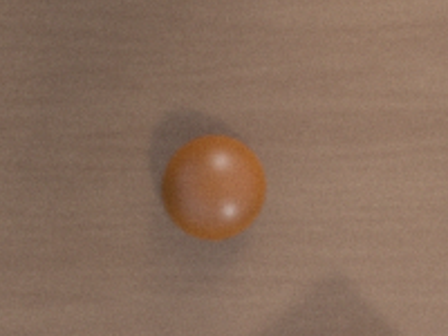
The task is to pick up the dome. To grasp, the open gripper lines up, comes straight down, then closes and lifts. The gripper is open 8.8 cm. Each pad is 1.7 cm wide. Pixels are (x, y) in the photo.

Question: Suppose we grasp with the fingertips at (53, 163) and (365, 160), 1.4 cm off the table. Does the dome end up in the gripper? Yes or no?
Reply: No
